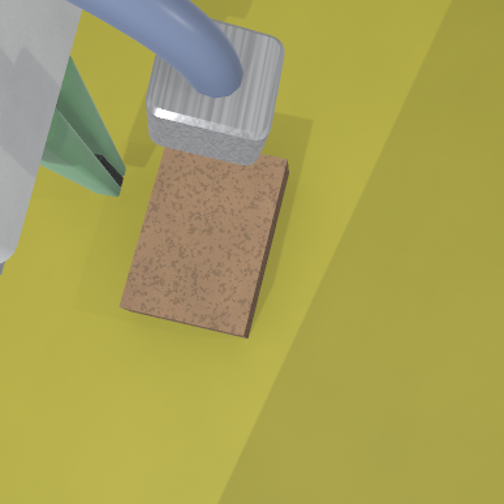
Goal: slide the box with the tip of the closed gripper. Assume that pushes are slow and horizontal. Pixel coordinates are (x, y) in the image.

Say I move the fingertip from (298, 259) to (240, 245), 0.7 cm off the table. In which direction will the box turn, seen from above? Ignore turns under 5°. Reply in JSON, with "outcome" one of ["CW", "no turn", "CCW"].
{"outcome": "no turn"}
